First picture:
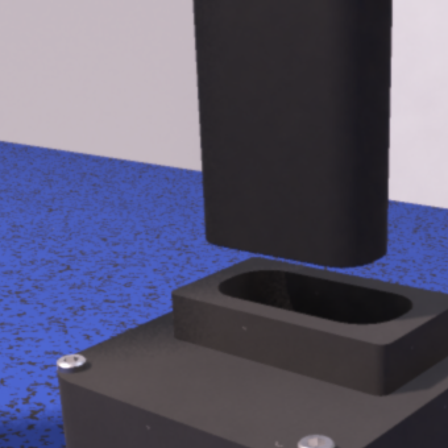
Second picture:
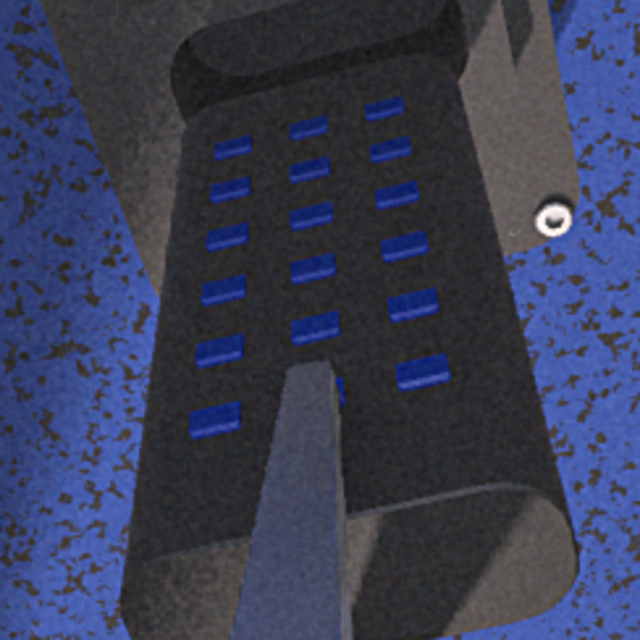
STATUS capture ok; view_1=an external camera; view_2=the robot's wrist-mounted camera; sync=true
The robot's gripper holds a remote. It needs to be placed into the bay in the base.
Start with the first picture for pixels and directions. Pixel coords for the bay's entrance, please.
(310, 294)
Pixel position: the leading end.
(292, 245)
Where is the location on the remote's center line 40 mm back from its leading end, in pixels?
(288, 47)
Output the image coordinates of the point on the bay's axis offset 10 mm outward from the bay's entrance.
(310, 250)
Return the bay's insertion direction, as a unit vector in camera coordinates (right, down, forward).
[0.08, 0.92, 0.39]
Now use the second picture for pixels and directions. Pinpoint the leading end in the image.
(322, 131)
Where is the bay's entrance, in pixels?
(319, 65)
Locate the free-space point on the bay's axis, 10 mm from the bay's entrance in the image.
(320, 92)
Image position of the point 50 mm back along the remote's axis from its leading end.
(333, 317)
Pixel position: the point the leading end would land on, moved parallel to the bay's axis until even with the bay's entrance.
(320, 96)
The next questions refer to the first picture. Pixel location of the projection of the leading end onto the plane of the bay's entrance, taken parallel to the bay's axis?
(293, 300)
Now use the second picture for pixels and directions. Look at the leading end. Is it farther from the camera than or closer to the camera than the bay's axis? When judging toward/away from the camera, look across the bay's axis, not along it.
farther
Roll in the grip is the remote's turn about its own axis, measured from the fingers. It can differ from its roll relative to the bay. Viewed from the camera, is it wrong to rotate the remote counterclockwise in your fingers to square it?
Yes
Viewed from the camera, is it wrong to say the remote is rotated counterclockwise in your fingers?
No
